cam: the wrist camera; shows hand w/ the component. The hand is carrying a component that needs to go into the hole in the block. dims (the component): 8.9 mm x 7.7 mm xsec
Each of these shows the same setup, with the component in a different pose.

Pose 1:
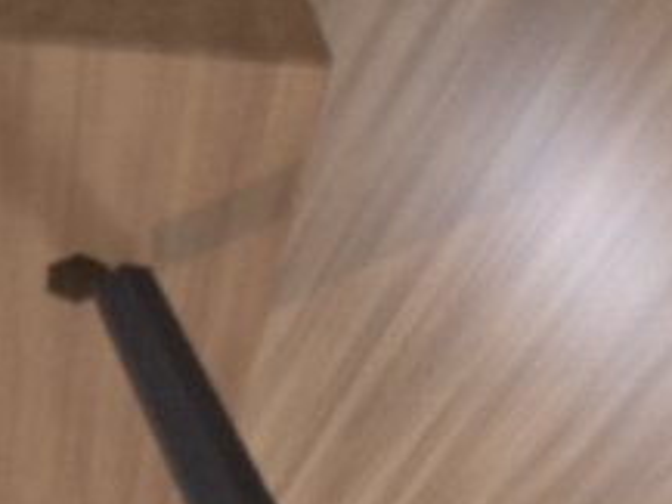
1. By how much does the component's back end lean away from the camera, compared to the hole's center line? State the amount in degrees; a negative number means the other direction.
2
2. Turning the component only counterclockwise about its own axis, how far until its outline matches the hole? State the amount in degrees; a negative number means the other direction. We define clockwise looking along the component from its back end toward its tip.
-7
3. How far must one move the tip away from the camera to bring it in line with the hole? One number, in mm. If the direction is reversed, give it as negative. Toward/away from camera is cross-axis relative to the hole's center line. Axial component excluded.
1.7
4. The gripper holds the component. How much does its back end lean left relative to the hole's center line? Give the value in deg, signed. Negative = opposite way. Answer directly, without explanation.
-18

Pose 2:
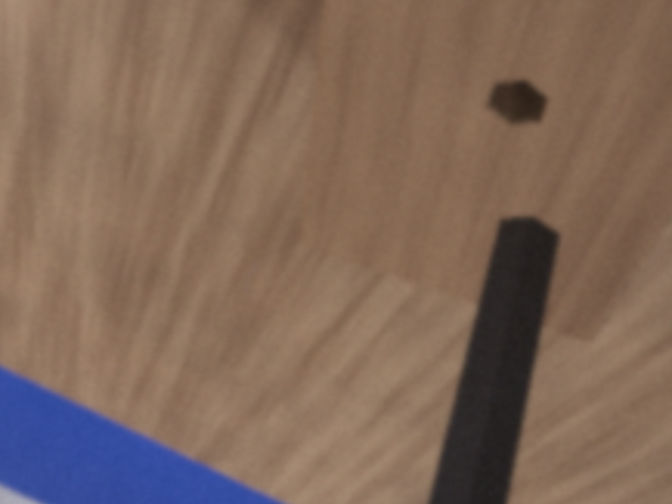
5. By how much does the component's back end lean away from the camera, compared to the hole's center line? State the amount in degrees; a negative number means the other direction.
0
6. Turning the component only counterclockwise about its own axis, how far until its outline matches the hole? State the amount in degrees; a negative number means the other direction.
-6
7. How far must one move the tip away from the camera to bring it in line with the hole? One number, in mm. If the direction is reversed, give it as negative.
0.8
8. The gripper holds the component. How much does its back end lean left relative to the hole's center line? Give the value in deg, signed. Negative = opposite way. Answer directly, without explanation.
0

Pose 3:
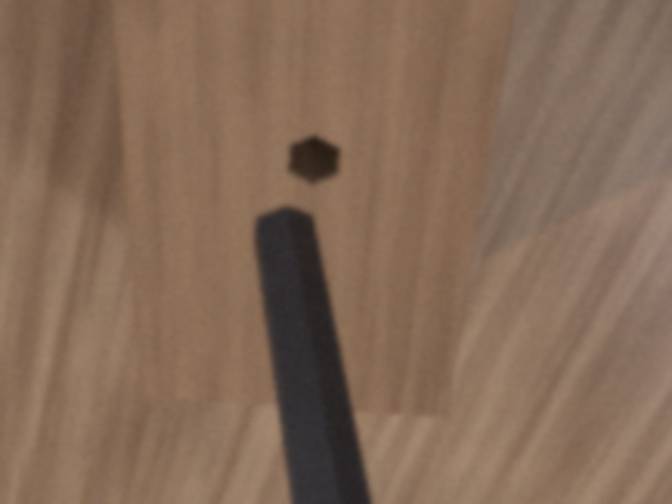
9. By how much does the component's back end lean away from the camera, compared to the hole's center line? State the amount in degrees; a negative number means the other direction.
15
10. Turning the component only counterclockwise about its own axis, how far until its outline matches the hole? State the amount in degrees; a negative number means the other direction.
4
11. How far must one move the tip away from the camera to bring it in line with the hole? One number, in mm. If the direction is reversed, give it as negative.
6.0
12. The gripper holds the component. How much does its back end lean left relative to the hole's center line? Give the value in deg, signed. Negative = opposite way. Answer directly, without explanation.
-13

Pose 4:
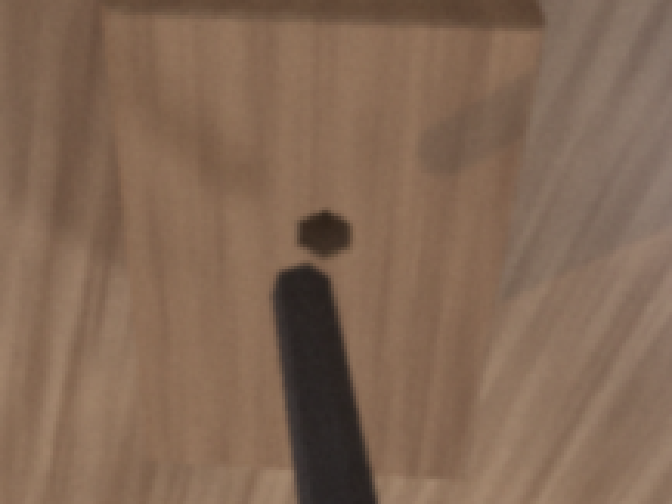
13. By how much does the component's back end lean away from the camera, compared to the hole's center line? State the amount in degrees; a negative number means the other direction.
0
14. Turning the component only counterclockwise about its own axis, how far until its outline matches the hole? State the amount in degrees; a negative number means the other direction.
14
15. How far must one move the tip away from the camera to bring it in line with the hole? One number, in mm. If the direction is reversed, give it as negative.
0.4
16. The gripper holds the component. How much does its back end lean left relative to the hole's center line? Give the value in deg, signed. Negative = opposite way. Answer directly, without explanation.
-10

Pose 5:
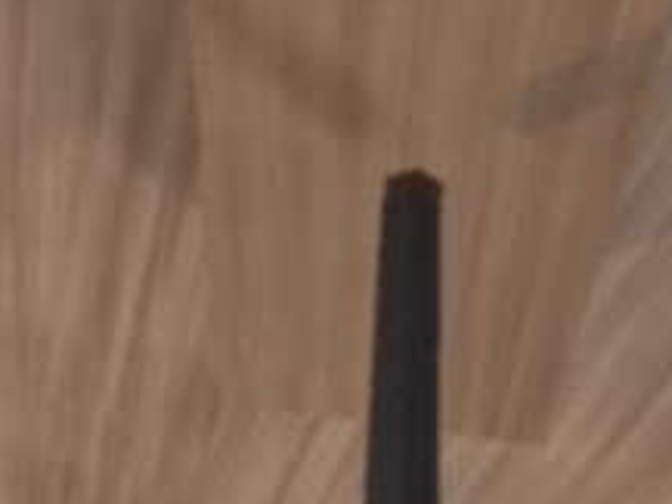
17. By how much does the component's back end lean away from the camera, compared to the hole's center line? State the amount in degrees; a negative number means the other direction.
11
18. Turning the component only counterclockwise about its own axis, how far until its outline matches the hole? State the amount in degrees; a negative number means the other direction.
-5
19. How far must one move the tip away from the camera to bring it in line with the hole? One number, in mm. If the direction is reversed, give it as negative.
5.5
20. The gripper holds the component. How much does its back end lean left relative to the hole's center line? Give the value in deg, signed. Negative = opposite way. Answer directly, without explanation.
-1

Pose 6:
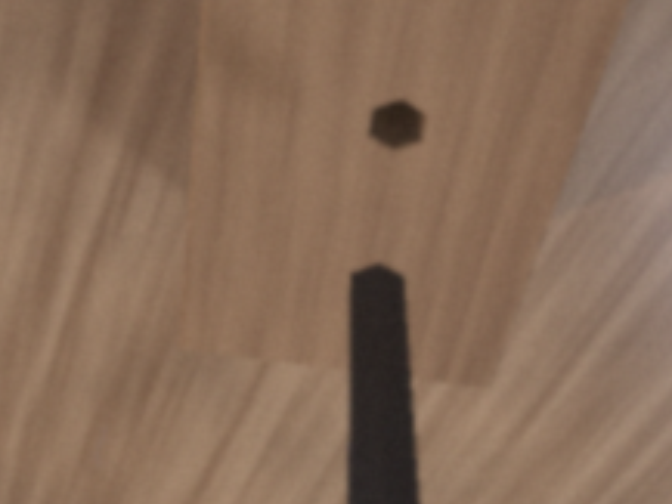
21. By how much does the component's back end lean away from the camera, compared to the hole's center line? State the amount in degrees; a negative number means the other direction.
-2
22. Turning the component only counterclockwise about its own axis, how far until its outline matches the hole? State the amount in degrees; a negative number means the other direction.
-6
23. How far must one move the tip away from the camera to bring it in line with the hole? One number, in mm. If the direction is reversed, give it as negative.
-13.3
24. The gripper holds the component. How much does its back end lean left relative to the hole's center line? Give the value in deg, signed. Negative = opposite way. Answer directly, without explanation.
0

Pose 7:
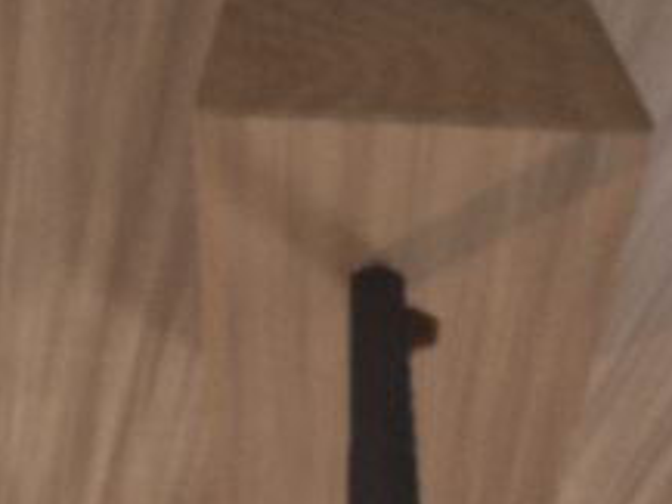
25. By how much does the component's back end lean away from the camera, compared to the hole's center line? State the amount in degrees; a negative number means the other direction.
0
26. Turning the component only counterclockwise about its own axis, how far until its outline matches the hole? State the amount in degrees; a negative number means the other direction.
0
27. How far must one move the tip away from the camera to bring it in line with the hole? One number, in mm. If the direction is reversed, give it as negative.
10.2
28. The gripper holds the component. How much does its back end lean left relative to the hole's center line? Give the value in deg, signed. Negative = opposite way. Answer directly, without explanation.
0

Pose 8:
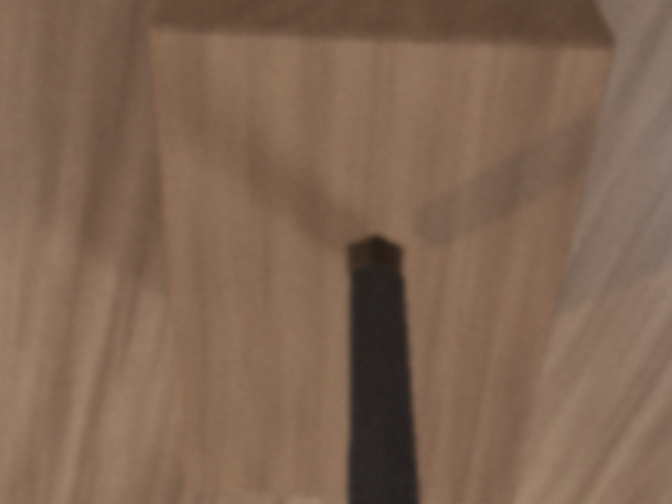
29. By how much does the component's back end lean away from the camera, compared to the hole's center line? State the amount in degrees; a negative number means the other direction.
0
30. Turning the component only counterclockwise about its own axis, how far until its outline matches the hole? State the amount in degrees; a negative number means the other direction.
0
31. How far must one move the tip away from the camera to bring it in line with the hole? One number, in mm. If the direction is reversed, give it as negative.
0.0
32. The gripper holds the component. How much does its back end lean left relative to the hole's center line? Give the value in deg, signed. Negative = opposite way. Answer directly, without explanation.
0
